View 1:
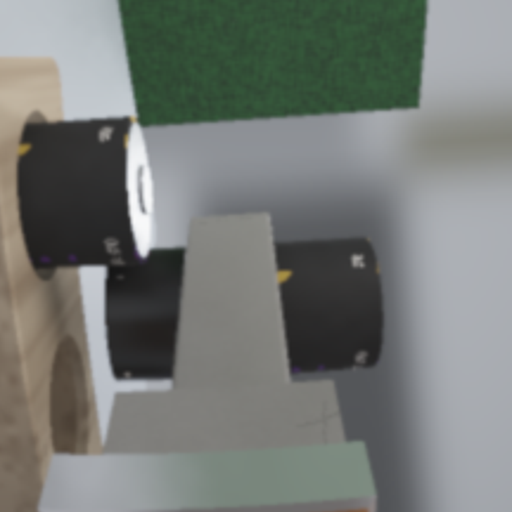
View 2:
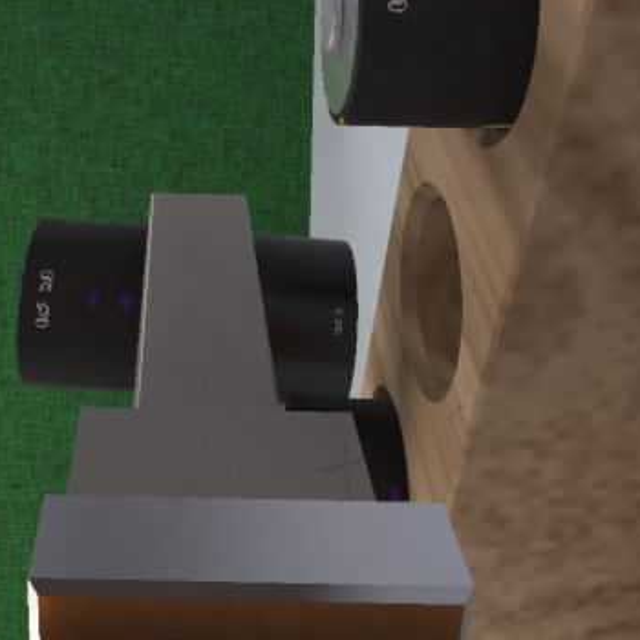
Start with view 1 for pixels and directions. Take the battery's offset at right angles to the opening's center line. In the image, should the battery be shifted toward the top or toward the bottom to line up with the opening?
Toward the bottom
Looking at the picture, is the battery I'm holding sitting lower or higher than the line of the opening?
higher
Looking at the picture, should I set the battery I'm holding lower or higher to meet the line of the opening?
lower
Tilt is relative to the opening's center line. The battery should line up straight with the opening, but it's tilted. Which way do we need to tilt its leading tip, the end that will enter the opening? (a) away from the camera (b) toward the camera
a
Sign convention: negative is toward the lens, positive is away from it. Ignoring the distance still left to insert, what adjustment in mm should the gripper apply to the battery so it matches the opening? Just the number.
-2.5
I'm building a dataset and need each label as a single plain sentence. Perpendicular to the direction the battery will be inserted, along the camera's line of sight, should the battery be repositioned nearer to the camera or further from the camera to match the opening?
It should be repositioned nearer to the camera.
